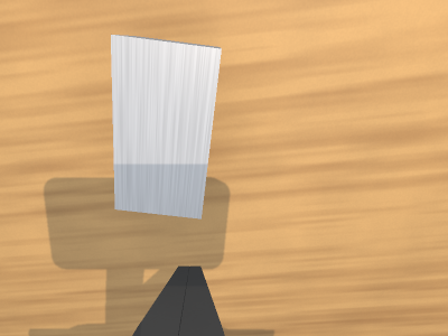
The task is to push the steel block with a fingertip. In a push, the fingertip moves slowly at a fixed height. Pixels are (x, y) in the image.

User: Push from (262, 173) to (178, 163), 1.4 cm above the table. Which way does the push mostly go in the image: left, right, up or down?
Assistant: left

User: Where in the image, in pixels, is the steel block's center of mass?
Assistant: (168, 127)

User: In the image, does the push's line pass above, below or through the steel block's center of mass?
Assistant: Below it

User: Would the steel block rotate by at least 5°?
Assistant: Yes
